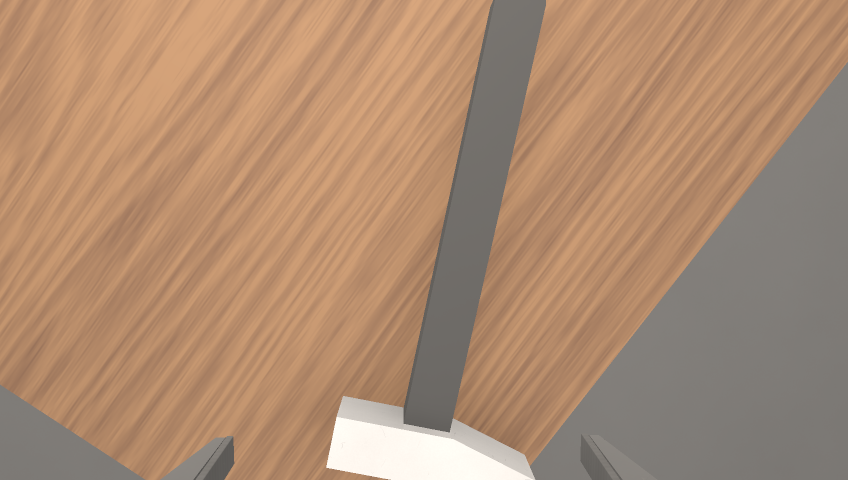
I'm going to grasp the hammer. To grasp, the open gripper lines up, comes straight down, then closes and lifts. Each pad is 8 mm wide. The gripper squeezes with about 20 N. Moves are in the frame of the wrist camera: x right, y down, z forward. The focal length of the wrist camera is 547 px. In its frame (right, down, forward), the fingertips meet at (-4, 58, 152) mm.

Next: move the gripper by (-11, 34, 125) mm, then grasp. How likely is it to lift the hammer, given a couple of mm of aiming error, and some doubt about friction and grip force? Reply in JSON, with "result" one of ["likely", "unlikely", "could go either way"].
{"result": "likely"}

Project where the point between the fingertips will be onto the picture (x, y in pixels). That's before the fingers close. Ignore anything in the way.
(393, 420)

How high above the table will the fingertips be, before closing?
17 mm
